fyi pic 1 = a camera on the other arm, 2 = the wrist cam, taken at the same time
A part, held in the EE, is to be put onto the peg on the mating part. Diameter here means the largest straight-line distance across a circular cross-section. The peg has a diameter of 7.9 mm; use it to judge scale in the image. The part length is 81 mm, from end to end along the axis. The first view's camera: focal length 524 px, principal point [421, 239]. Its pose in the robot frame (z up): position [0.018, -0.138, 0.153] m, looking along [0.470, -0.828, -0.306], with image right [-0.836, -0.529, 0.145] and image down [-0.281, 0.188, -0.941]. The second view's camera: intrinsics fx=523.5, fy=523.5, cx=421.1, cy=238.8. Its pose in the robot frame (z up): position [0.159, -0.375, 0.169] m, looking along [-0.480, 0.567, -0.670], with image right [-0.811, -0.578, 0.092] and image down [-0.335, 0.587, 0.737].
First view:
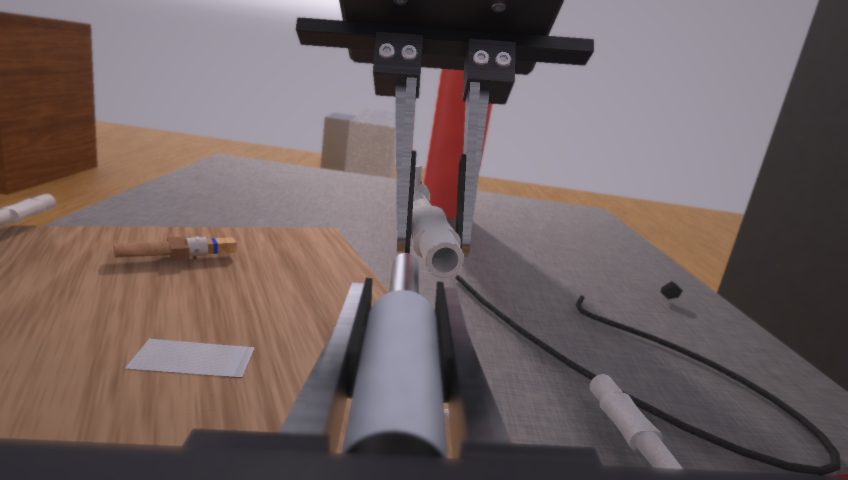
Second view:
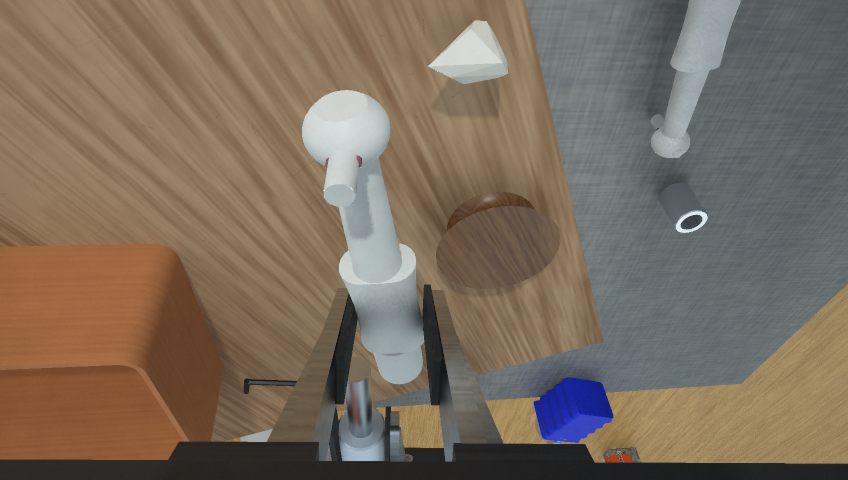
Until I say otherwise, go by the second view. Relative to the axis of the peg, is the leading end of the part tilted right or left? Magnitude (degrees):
right, 8°
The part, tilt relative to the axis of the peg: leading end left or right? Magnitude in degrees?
right, 8°
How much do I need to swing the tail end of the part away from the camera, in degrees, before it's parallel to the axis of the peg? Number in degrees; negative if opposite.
1
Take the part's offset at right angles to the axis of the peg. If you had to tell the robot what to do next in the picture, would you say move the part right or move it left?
I'd say move it left.
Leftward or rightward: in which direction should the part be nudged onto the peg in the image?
Leftward
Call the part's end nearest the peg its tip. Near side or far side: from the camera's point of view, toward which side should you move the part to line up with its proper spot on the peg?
Far side
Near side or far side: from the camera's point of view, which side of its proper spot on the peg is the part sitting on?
Near side
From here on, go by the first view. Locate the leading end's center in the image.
[445, 260]
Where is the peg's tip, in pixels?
[405, 265]
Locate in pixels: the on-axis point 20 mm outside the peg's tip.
[406, 244]
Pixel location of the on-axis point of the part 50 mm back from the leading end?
[422, 213]
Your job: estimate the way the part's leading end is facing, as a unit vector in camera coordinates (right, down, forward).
[0.14, 0.33, -0.93]
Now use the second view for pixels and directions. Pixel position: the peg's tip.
[356, 369]
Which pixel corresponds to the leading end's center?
[400, 363]
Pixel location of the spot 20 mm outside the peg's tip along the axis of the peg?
[352, 328]
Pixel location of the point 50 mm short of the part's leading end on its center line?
[371, 240]
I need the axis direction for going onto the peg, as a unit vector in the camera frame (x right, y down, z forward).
[-0.05, 0.68, 0.73]
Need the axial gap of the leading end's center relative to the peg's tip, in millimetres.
5 mm
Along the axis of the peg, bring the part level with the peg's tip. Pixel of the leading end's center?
[400, 372]
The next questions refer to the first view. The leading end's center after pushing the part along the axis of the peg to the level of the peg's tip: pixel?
[445, 265]
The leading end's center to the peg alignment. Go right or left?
left
